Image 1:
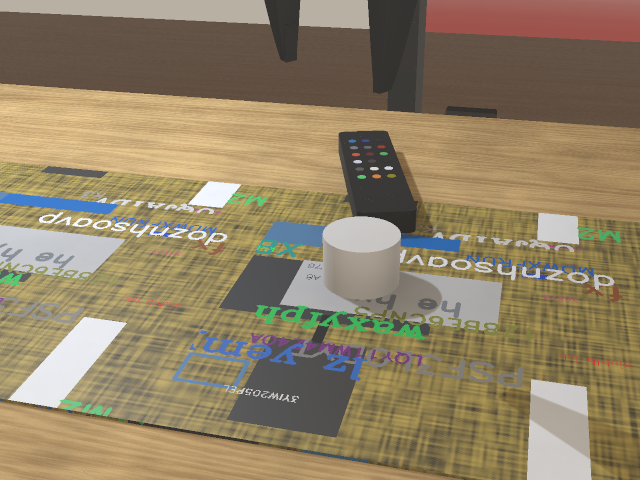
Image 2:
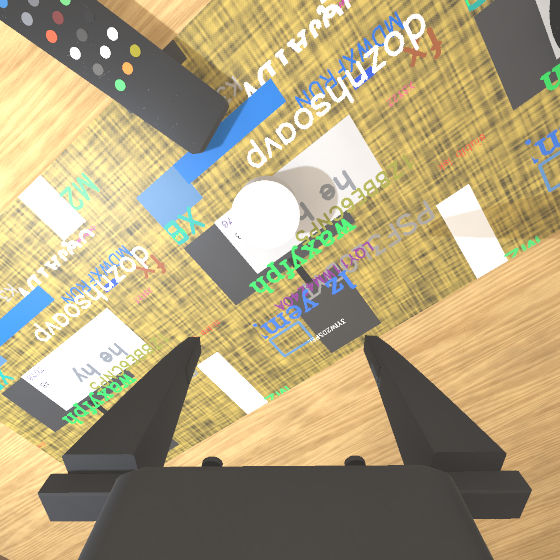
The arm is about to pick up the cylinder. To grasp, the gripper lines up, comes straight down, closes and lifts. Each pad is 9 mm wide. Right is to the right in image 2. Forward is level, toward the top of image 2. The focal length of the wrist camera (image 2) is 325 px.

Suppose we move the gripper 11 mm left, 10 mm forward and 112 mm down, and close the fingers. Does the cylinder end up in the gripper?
No
